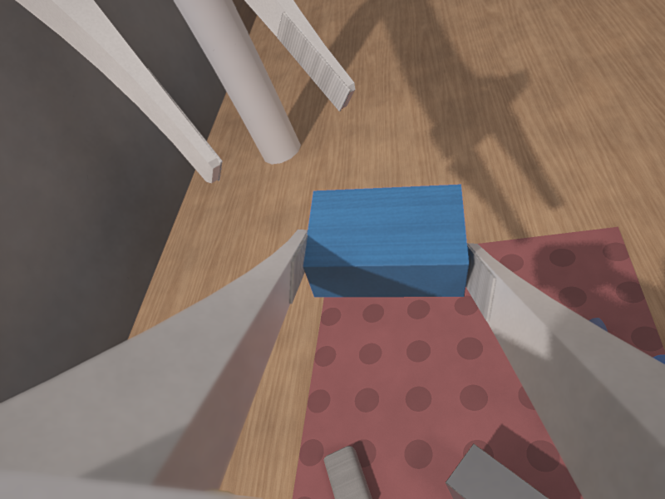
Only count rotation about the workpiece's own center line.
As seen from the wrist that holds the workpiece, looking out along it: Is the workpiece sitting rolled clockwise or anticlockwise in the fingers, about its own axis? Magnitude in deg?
9.4° anticlockwise
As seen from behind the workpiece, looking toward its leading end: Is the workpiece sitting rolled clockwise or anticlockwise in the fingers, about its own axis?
Anticlockwise
